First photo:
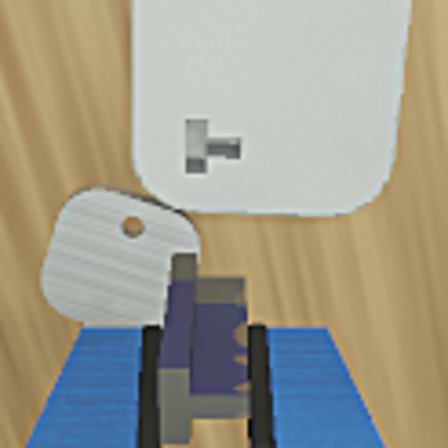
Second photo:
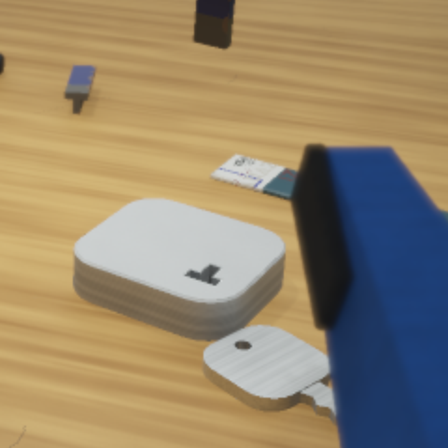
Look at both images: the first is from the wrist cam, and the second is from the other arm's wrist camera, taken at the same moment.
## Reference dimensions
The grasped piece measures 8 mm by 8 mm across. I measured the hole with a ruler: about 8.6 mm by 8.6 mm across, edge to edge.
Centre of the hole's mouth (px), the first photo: [212, 148]
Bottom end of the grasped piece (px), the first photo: [209, 286]
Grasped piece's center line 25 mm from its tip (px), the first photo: [204, 401]
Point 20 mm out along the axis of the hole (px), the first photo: [214, 186]
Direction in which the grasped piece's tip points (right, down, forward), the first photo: [-0.02, -0.45, 0.89]
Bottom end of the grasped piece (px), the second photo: [217, 40]
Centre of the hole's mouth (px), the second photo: [207, 272]
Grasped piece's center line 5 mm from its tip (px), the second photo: [218, 19]
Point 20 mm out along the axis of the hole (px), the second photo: [212, 200]
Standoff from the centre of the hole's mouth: 60.5 mm
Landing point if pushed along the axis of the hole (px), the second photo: [201, 272]
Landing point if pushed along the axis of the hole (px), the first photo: [207, 140]

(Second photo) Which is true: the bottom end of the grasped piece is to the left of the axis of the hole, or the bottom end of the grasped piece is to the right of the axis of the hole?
Left

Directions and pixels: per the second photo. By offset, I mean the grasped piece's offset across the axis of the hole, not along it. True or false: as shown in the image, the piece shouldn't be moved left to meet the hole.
True

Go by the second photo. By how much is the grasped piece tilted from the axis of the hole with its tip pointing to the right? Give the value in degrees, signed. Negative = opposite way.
-1.2

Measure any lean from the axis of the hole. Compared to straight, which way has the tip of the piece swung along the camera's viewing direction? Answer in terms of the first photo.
Toward the camera

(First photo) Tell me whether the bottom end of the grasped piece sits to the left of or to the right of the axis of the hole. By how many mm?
Left, 0.9 mm
